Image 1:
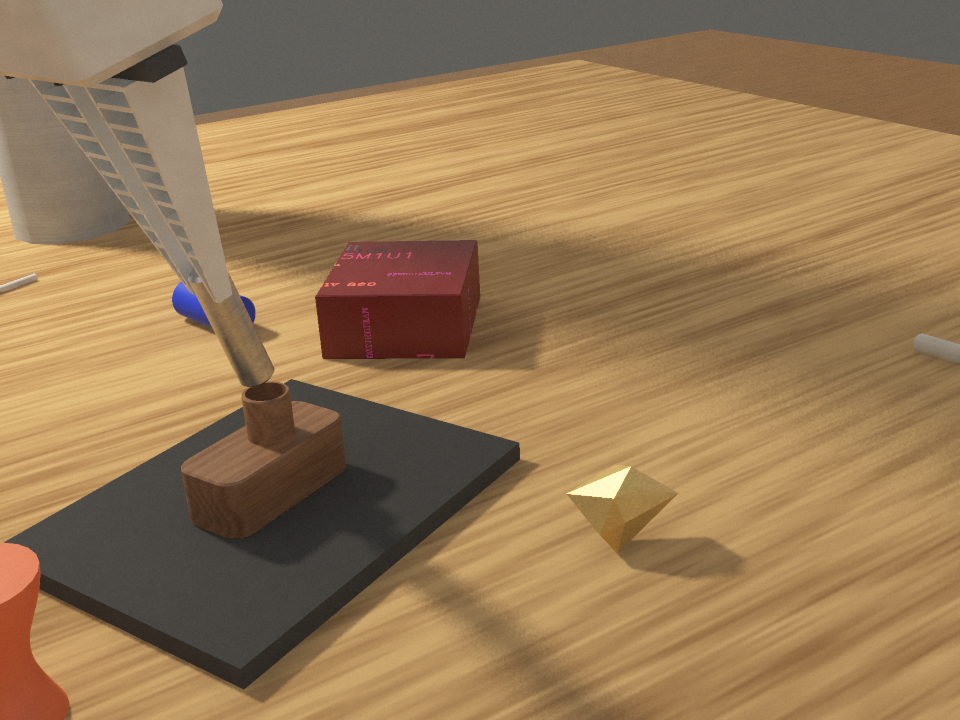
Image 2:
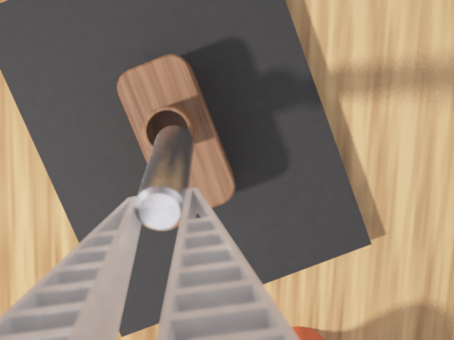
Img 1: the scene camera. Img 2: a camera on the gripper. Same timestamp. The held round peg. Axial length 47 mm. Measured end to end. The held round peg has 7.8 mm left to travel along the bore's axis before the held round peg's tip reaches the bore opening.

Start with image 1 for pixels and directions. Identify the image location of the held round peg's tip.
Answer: [258, 378]

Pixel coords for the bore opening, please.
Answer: [265, 391]

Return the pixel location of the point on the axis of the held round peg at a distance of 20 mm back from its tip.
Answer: [236, 333]

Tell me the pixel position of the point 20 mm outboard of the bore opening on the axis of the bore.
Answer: [258, 341]

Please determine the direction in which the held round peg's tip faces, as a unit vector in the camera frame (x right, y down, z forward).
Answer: [0.28, 0.79, 0.54]

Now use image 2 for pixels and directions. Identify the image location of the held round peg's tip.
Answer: [175, 142]

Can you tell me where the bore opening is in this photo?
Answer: [167, 131]

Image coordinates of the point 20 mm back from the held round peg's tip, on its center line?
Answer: [169, 166]

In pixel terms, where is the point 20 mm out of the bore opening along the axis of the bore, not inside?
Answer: [160, 136]

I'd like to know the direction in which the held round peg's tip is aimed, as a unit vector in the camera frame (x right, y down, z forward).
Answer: [-0.01, -0.42, 0.91]

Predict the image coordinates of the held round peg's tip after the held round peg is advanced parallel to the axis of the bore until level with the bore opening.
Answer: [177, 140]

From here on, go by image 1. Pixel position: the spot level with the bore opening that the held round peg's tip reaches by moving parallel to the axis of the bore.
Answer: [261, 397]

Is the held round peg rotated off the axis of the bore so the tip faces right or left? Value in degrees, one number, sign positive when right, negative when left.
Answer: 15

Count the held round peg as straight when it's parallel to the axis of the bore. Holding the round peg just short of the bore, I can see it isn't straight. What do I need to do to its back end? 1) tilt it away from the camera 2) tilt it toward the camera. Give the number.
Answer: 1

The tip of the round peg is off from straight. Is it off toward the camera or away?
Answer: away

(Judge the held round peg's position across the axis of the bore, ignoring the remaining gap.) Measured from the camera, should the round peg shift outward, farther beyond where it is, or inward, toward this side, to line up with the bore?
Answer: Outward

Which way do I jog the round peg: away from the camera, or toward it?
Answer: away
